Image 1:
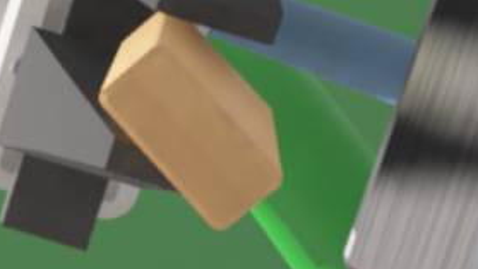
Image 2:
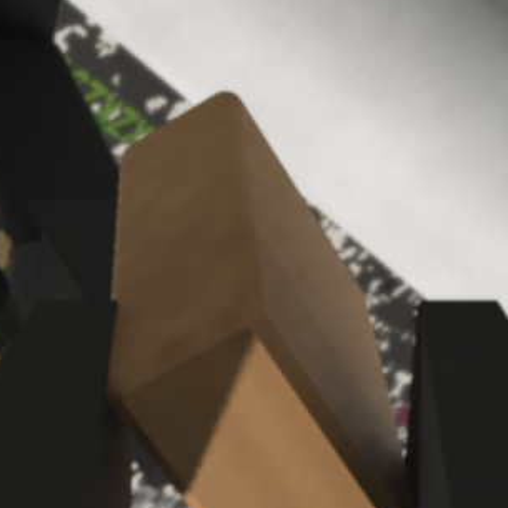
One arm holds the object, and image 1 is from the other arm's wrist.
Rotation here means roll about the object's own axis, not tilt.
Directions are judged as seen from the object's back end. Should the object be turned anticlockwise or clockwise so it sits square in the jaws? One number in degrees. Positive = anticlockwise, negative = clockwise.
-31
